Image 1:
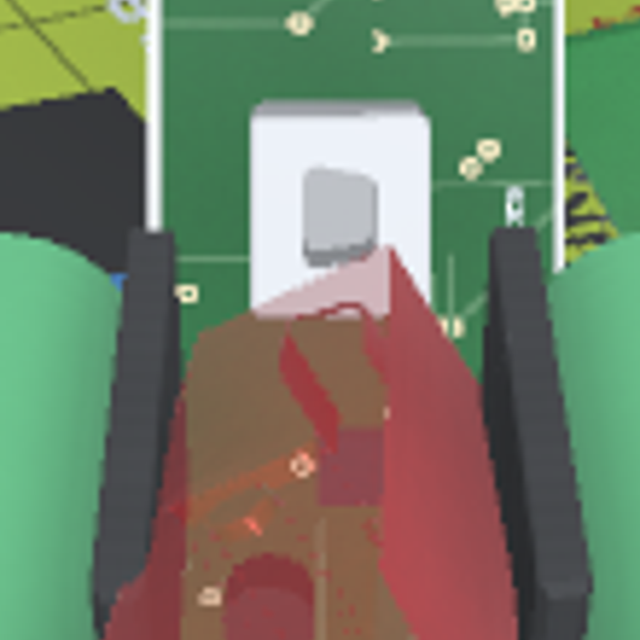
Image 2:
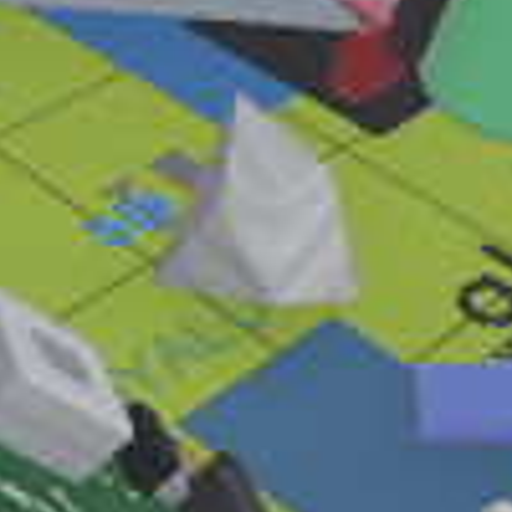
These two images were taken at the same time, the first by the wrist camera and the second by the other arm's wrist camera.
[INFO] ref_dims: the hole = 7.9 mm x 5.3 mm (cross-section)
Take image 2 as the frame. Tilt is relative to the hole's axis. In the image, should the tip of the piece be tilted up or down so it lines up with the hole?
up
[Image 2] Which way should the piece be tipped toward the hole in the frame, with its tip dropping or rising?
rising
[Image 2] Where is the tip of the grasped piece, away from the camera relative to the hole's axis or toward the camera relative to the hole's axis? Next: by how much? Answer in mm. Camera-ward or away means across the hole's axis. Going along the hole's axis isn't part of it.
0.0 mm
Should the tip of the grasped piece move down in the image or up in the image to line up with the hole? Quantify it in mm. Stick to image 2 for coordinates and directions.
0.0 mm
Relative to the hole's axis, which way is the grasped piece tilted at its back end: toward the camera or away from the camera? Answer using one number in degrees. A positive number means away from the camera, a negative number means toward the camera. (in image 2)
-3
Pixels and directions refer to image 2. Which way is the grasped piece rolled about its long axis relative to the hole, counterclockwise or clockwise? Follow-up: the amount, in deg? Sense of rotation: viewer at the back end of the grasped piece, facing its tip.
Counterclockwise, 29°
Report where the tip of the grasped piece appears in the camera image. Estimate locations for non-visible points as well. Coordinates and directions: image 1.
[351, 334]
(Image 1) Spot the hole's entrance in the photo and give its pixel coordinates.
[339, 218]
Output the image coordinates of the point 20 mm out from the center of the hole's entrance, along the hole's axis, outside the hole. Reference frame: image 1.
[345, 276]
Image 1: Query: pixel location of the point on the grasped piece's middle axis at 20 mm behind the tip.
[337, 487]
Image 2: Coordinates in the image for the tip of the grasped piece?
[343, 94]
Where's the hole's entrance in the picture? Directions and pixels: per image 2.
[62, 358]
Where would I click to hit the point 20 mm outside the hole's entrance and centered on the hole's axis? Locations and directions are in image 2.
[216, 213]
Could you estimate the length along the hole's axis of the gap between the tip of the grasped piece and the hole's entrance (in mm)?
35.7 mm
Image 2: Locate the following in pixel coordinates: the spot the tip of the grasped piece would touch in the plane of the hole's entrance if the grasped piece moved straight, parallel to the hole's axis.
[62, 358]
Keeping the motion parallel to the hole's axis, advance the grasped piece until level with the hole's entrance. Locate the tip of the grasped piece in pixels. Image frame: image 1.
[339, 217]
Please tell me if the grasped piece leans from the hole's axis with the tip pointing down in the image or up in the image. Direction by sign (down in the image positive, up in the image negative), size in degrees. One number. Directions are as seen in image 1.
-7
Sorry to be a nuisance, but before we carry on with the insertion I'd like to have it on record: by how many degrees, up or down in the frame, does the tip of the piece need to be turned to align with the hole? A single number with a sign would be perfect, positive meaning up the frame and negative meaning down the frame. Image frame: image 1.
-7°
